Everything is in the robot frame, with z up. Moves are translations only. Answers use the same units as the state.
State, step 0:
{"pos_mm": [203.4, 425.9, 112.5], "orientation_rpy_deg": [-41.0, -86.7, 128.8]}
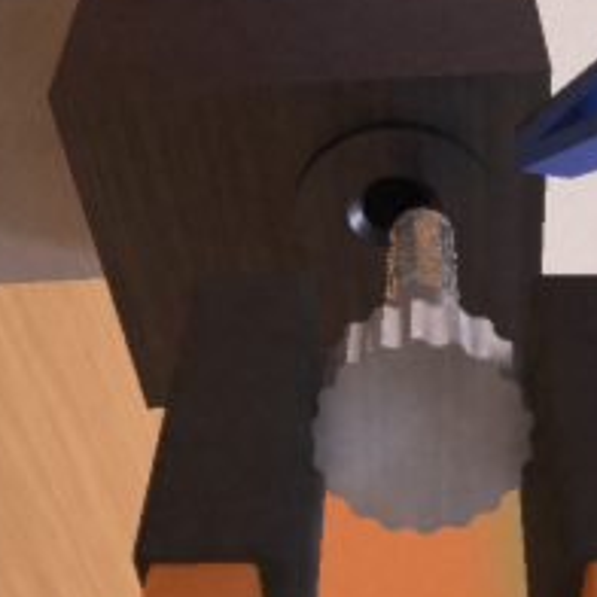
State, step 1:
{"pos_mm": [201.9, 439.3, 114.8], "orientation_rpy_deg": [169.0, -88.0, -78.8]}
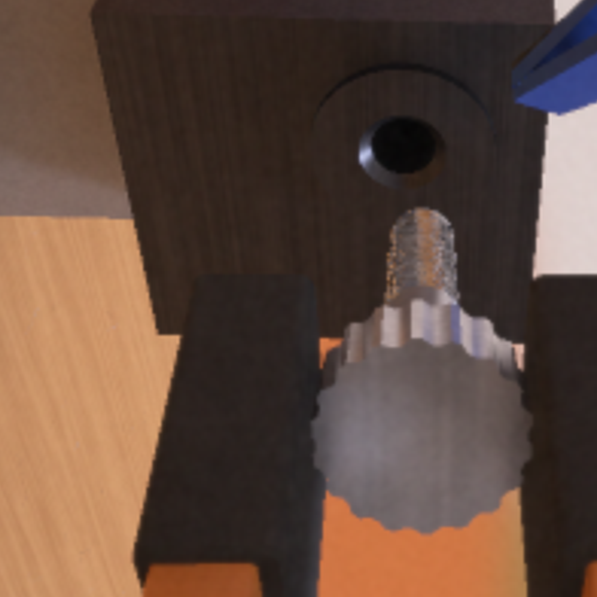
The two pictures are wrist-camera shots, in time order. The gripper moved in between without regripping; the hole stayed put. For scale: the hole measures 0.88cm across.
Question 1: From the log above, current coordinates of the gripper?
[201.9, 439.3, 114.8]
